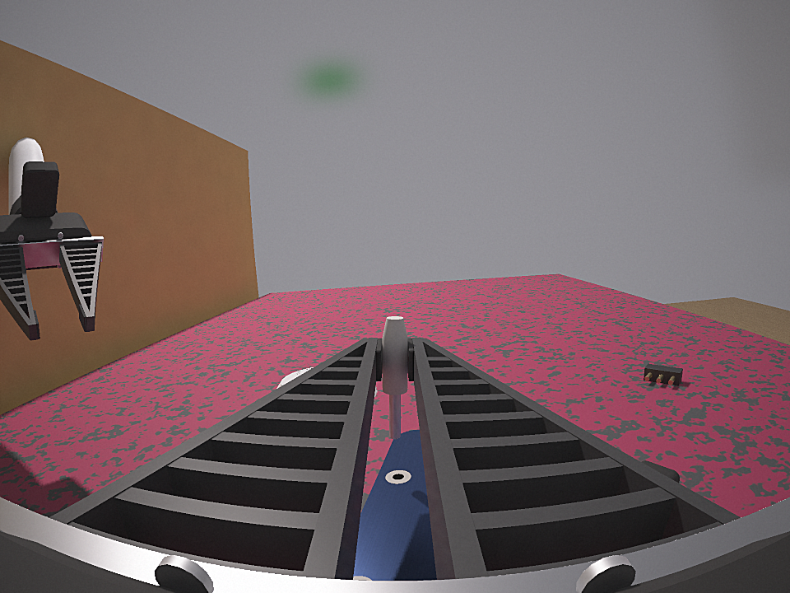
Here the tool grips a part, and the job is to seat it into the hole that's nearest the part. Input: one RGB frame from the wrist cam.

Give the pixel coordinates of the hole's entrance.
[398, 476]

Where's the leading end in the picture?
[394, 437]

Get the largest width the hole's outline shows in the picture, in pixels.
11 px

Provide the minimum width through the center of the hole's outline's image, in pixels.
6 px

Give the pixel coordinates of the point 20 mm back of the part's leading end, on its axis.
[394, 385]

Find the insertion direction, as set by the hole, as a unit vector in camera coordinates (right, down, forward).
[0.07, 0.99, 0.14]

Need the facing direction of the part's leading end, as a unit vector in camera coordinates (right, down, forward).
[0.00, 0.99, 0.14]

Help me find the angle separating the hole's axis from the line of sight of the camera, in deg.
57 degrees

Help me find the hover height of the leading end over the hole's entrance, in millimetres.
16.7 mm

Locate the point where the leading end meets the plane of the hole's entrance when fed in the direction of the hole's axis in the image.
[398, 476]

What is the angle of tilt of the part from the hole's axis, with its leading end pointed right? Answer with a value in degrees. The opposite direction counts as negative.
-4

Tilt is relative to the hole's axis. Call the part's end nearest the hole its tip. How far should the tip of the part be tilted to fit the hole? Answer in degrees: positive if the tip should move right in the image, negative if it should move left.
+4°
